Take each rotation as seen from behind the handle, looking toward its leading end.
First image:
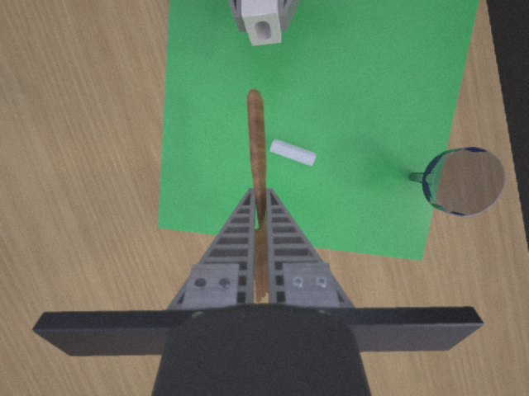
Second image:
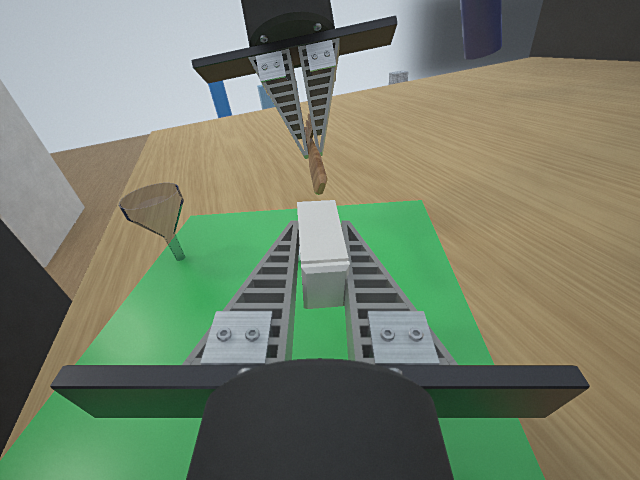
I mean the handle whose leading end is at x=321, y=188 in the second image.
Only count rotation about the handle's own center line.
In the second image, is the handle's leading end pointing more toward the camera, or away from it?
Toward
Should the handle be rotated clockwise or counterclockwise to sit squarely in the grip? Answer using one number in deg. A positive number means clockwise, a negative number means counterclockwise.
+28.2
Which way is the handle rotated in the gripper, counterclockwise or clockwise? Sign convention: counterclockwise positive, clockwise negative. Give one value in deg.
+28.2
